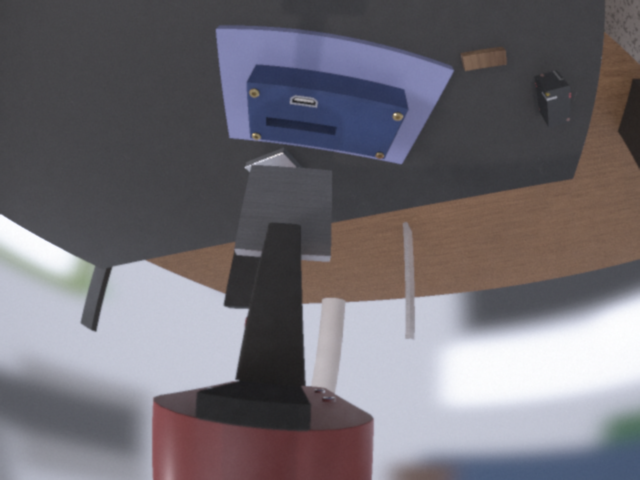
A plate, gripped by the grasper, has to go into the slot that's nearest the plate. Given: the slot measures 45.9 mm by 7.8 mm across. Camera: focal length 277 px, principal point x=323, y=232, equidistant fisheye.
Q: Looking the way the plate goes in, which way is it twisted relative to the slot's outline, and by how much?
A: Counterclockwise, 2°

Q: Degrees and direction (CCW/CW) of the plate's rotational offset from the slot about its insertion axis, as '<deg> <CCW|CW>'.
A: 2 CCW

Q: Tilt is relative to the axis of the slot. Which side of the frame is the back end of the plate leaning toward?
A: Right

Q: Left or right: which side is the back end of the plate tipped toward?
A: Right

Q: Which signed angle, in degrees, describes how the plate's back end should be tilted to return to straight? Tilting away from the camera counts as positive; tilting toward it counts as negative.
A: +2°

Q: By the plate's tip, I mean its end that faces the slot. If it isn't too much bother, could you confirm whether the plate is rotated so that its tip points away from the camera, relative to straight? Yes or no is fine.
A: Yes
